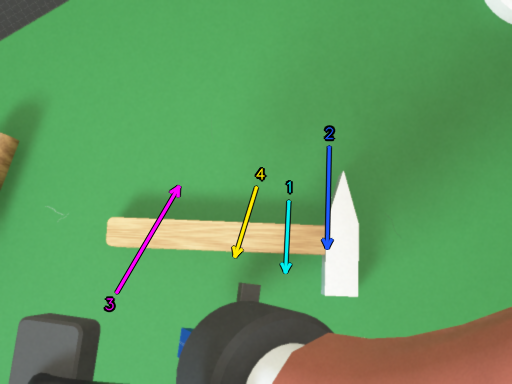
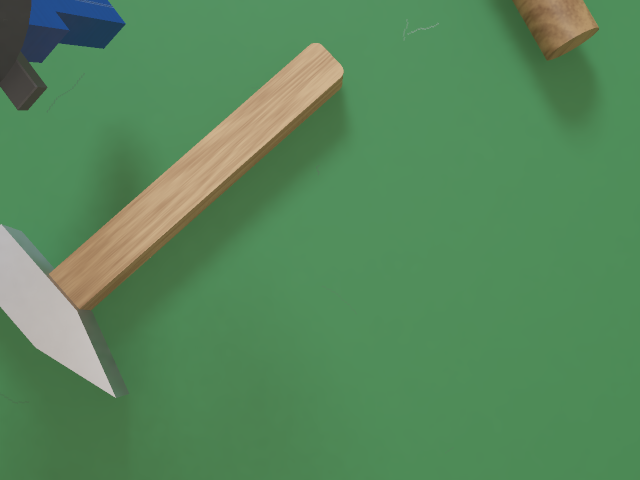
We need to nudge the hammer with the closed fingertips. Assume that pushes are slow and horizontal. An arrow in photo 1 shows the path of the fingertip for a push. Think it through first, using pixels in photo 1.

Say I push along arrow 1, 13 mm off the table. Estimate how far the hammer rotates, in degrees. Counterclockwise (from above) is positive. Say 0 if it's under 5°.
Center of mass: (326, 244)
Path: (288, 201) to (285, 272)
Looking along the push, its line passes 31 mm right of the center of mass.
Pushing on the right turns it counterclockwise.
Answer: 50
